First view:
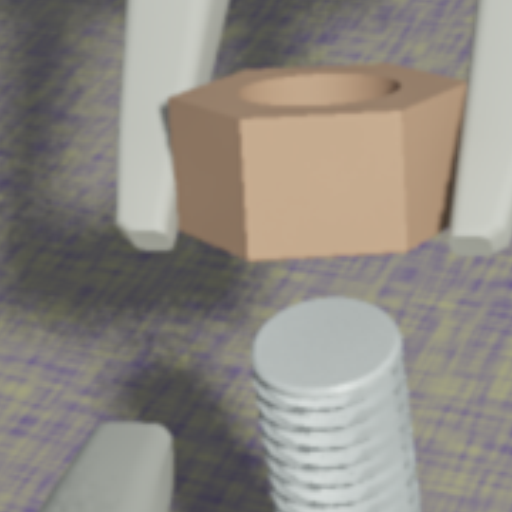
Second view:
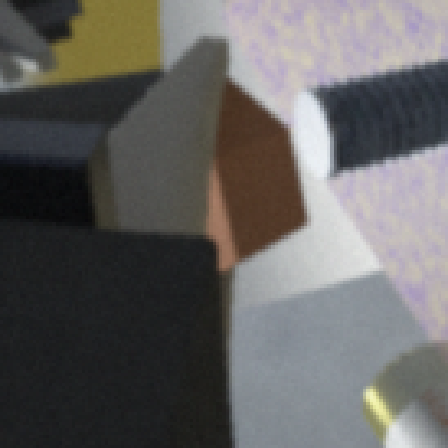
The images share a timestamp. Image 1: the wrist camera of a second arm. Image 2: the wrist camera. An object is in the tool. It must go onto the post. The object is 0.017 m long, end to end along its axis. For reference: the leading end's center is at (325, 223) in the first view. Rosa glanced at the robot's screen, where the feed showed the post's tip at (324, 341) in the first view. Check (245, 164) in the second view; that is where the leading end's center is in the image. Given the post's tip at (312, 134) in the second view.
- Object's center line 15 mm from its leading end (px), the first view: (319, 105)
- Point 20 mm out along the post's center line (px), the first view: (306, 213)
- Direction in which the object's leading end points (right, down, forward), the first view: [0.04, 0.98, 0.19]
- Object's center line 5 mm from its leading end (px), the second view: (224, 173)
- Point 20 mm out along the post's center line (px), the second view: (217, 154)
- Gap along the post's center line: 15.7 mm
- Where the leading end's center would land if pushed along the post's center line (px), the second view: (320, 147)
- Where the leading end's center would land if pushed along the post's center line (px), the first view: (339, 321)
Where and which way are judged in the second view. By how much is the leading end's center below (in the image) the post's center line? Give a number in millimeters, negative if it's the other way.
3.0
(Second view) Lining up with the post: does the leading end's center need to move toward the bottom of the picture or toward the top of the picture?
Up
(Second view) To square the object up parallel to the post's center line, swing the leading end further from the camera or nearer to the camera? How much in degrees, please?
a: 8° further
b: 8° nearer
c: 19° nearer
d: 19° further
c
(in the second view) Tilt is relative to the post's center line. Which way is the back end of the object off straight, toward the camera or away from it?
Toward the camera, by 19°.
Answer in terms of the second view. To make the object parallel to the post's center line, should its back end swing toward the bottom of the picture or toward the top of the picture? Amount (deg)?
Up, 10°
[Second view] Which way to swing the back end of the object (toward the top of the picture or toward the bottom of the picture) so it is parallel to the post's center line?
Up
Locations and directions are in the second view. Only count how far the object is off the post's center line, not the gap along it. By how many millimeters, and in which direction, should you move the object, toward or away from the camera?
2.9 mm away from the camera
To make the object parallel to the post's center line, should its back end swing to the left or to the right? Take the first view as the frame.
Left
